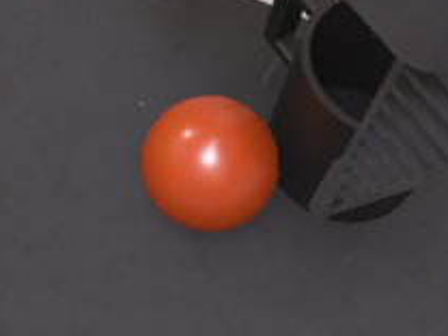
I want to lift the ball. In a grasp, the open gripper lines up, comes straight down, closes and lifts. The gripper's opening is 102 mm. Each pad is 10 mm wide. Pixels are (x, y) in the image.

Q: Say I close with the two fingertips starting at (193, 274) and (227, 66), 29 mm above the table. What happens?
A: It's held firmly, and lifts cleanly.
